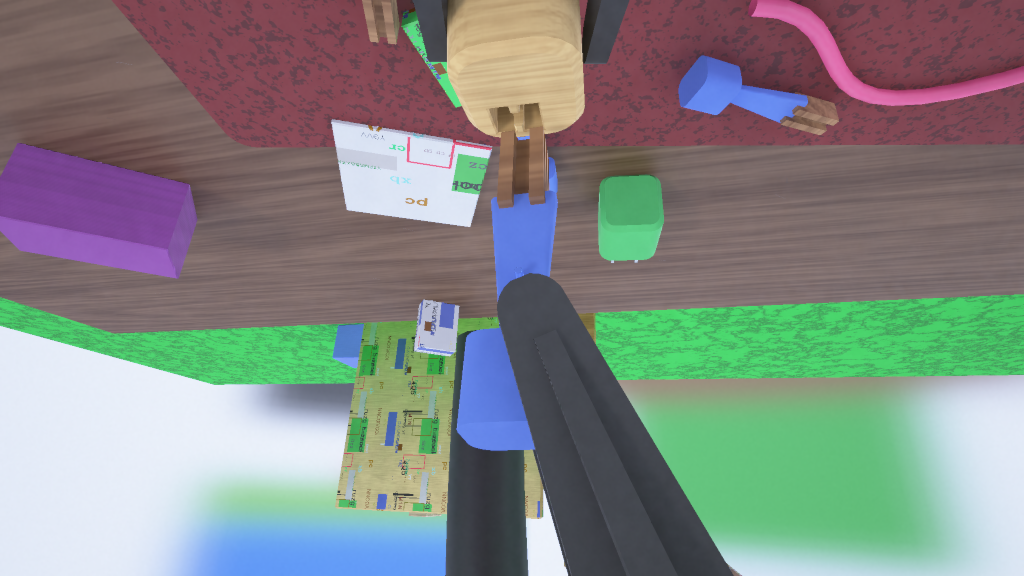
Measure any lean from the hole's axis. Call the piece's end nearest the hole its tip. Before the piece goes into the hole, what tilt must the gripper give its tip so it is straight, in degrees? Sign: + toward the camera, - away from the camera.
+23°

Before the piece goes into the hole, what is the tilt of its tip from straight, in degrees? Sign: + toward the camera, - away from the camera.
-23°

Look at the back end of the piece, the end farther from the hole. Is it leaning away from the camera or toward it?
Toward it

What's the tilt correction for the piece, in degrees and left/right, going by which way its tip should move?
2° left

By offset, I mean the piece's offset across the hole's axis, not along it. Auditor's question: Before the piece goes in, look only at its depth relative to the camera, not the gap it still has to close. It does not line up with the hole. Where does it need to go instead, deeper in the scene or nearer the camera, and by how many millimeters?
Nearer the camera, 3.3 mm

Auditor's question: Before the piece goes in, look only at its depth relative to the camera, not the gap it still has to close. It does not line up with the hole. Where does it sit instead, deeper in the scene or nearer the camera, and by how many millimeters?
Deeper in the scene, 3.3 mm

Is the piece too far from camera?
Yes

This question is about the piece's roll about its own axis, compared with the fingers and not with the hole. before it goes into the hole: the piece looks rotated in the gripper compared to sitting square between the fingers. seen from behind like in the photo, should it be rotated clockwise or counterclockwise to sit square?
clockwise

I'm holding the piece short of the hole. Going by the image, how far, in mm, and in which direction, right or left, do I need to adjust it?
1.6 mm, left

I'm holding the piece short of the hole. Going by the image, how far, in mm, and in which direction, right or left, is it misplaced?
1.6 mm, right
